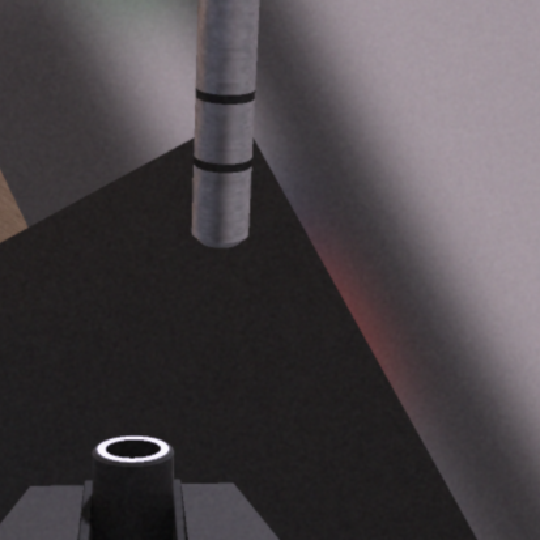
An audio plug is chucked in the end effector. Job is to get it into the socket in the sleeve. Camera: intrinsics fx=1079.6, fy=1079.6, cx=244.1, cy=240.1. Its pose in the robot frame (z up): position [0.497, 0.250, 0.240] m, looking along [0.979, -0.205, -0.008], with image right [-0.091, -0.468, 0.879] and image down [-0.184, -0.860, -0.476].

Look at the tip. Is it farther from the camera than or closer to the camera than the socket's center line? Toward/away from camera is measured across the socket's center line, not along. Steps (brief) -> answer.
Tip at [219, 240], socket at [133, 448]
Gap along the axis ≈ 27.8 mm
Pushed straight in, it lands at [214, 476]
Its miss has a component of 27.6 px closer to the camera
Scale that way ≈ 3.02 px/mm
Offset = 27.6 / 3.02 = 9.1 mm
So: closer
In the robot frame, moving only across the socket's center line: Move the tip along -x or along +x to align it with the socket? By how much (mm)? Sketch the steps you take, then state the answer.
Move right ≈ -9.8 mm, along [-0.03, -0.49, 0.87]
Move farther from the camera ≈ 9.2 mm, along [1.00, -0.04, 0.02]
x: -9.8 × -0.03 + 9.2 × 1.0 = 9.5 mm
So: +x, 9.5 mm
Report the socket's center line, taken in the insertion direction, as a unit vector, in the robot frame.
[-0.02, -0.87, -0.49]
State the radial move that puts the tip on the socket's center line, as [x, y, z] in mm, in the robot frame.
[9.5, 4.5, -8.4]
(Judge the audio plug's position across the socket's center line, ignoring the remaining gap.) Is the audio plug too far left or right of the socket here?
right
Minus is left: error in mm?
9.8 mm
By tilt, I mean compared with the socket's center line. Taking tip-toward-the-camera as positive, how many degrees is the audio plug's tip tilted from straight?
-13 degrees
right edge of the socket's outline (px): [161, 449]
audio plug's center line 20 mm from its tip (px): [226, 64]
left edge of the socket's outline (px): [105, 448]
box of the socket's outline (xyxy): [105, 439, 161, 458]
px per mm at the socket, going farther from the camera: 2.8
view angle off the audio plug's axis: 68°
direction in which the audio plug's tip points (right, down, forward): [-0.04, 0.93, 0.37]
